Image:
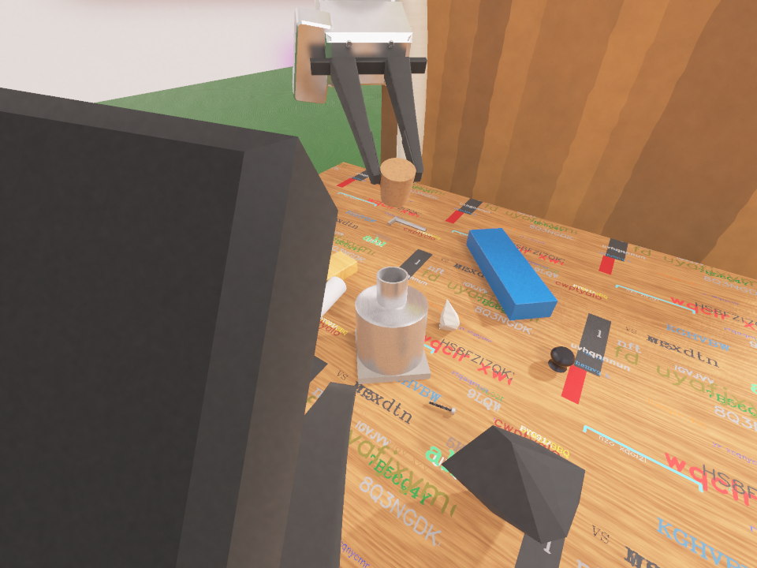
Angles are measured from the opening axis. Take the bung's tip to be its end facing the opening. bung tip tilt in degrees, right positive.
-4.4
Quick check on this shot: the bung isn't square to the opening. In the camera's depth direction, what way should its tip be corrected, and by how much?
Toward the camera, 23.0°
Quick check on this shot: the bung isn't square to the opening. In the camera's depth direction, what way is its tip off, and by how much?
Away from the camera, 23.0°
